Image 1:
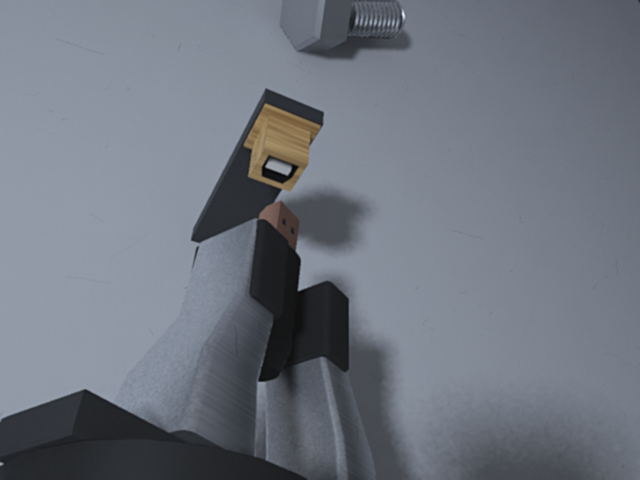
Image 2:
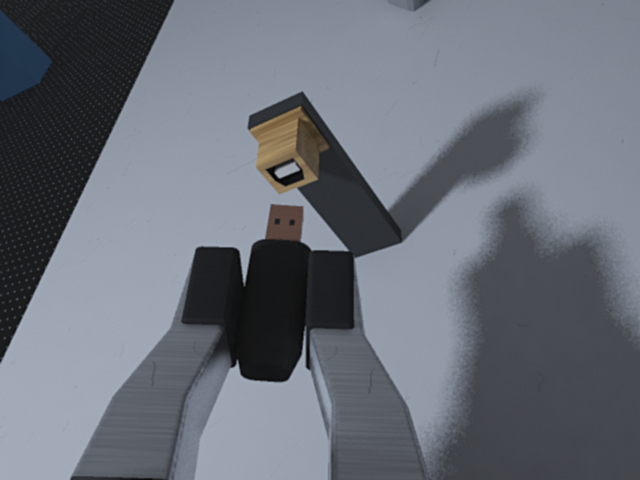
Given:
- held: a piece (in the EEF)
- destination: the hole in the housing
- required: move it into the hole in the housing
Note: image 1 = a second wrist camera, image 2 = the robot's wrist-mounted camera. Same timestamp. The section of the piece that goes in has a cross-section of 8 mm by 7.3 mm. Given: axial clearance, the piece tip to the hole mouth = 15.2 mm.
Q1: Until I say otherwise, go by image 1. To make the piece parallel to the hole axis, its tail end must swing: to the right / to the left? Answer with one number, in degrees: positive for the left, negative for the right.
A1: -2.3
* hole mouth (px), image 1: (278, 170)

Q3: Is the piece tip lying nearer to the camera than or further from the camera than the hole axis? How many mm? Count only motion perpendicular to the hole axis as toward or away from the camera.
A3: further, 0.4 mm

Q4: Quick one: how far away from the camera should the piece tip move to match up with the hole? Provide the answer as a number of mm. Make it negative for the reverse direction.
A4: -0.4
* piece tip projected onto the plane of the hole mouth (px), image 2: (291, 171)
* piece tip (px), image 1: (278, 214)
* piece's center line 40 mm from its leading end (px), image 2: (266, 357)
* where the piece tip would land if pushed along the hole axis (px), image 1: (282, 172)
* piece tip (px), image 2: (287, 214)

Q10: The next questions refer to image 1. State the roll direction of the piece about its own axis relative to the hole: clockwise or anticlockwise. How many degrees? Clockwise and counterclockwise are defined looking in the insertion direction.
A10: clockwise, 30.7°

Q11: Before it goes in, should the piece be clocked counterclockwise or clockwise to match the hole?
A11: counterclockwise
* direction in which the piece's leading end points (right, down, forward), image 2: [0.08, -0.77, 0.64]
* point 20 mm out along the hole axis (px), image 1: (272, 227)
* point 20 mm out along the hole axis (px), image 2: (282, 230)
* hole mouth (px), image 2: (287, 173)
